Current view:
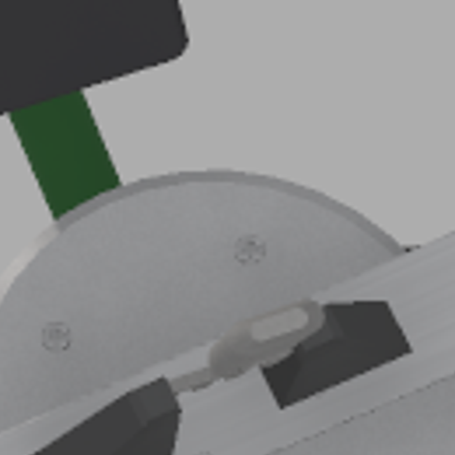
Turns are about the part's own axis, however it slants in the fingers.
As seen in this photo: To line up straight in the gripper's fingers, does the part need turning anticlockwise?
Yes

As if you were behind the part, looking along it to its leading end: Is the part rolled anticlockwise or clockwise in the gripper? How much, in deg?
Anticlockwise, 5.2 deg
